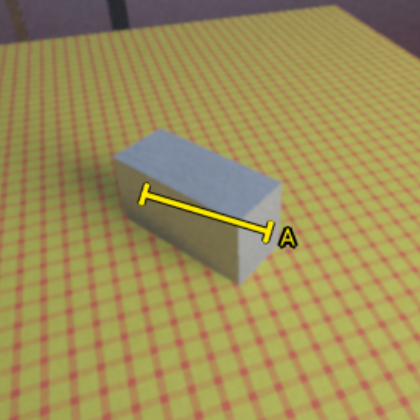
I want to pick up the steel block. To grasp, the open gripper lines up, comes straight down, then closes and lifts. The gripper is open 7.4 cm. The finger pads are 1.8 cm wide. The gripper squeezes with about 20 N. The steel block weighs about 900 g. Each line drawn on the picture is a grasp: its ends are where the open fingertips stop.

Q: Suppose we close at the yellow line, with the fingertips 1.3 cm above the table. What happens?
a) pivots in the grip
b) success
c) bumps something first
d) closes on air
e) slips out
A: c
